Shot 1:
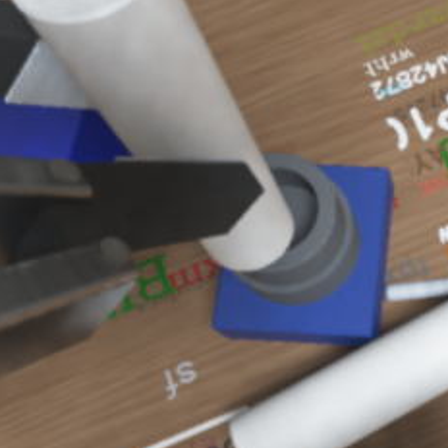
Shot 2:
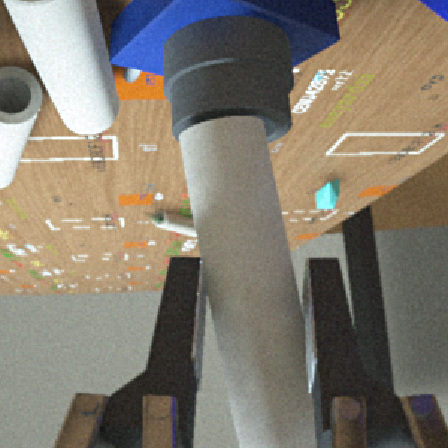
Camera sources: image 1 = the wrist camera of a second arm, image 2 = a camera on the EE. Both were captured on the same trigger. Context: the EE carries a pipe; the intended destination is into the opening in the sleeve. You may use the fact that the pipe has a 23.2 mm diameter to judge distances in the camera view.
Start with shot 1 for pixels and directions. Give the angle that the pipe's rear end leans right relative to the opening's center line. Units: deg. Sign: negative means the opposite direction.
0
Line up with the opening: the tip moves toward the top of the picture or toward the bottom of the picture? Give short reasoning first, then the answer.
Tip at [249, 230], opening at [272, 210]
Gap along the axis ≈ 2.7 mm
Pushed straight in, it lands at [252, 234]
Its miss has a component of 24.3 px toward the bottom of the picture
Scale that way ≈ 3.52 px/mm
Offset = 24.3 / 3.52 = 6.9 mm
Answer: Up
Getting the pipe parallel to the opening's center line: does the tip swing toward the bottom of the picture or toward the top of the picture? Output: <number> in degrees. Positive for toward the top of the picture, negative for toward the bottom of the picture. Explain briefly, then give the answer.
Tip at [249, 230]
50 mm back along its center line: [173, 109]
If it were straight, that would be at [167, 138]
The difference has a component of 29.8 px toward the top of the picture
At about 4.58 px/mm, that's 29.8 / 4.58 = 6.5 mm
Its rear end leans asin(6.5 / 50) = 7° that way, so its tip points toward the bottom of the picture
Answer: 7
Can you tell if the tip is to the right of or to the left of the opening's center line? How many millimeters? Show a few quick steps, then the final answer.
Tip at [249, 230], opening at [272, 210]
Gap along the axis ≈ 2.7 mm
Pushed straight in, it lands at [252, 234]
Its miss has a component of 17.4 px left
Scale that way ≈ 3.73 px/mm
Offset = 17.4 / 3.73 = 4.7 mm
Answer: 4.7 mm left
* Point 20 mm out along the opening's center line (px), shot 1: [247, 177]
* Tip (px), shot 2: [221, 131]
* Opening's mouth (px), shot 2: [232, 131]
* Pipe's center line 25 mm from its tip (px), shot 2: [238, 221]
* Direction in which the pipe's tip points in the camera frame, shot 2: [-0.20, -0.96, 0.21]
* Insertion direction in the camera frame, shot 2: [-0.10, -0.95, 0.29]
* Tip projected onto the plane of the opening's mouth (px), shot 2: [220, 122]
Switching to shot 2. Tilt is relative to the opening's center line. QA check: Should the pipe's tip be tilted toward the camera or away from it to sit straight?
The tip should be tilted 4° away from the camera.
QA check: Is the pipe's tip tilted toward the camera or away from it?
The tip is tilted 4° toward the camera.
